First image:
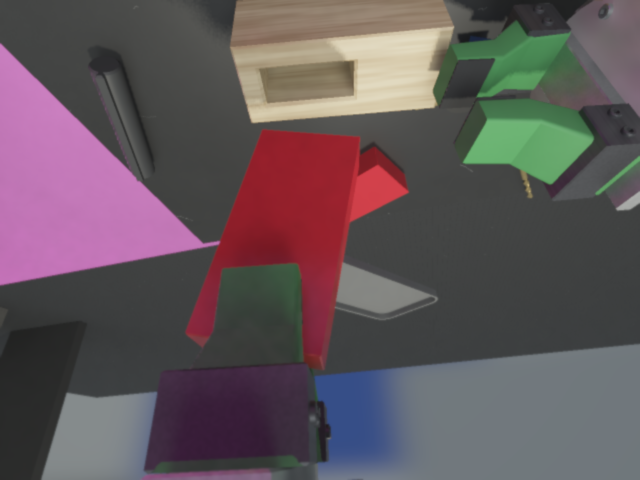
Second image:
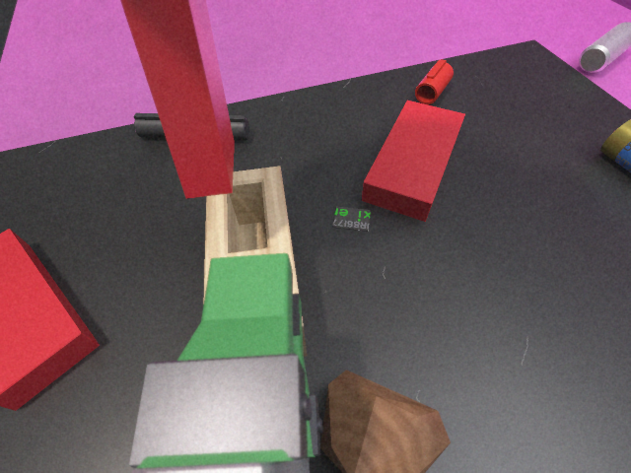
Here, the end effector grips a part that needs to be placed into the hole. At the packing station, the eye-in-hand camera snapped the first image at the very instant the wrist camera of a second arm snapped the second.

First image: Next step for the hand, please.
Tilt the part's back end 13 degrees to the right, pivoting on its tip. Shift the part 0.0077 m toward the viewer. Then slide it straight in.
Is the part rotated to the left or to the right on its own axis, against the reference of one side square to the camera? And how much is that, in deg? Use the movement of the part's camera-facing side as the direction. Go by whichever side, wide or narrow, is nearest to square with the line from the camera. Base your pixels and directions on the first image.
left, 16 degrees
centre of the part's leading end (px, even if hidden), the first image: (312, 147)
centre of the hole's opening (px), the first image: (308, 84)
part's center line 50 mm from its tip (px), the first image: (284, 251)
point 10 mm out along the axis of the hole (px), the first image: (309, 99)
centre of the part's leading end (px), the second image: (212, 168)
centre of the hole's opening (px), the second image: (245, 213)
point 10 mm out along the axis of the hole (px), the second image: (241, 199)
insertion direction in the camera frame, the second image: [0.03, 0.59, 0.81]
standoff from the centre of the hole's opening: 0.0302 m
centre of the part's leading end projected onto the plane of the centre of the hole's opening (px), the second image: (228, 215)
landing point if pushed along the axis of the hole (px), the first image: (310, 99)
